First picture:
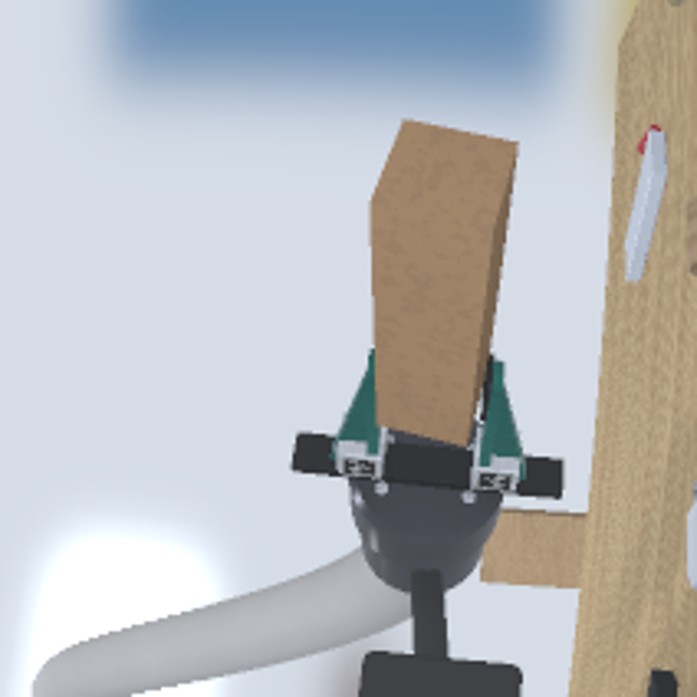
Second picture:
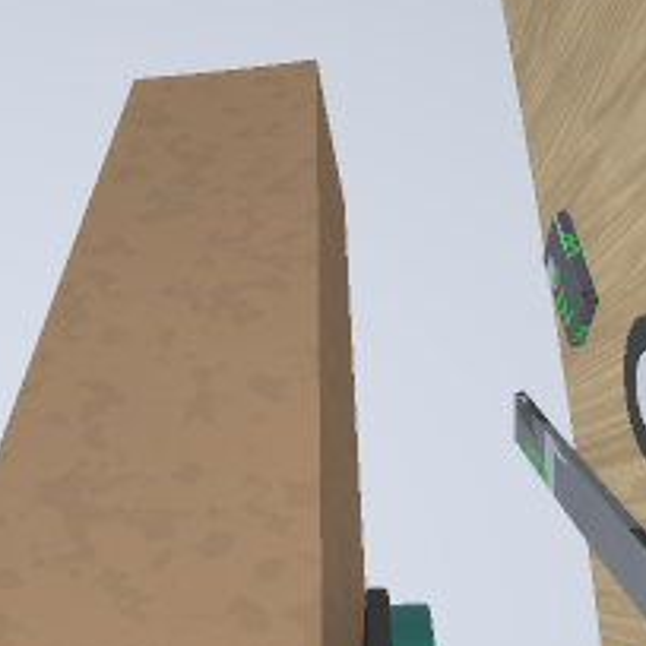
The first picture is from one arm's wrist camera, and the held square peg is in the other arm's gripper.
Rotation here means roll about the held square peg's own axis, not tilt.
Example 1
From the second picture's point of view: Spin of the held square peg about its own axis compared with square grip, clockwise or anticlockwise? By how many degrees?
9.1° anticlockwise

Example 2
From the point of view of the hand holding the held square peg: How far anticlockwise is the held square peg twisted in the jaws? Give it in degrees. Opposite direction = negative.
9.1

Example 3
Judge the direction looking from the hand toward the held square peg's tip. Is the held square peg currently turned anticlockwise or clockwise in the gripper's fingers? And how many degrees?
9.1° anticlockwise

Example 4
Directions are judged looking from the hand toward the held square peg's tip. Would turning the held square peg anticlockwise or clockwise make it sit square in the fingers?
Clockwise
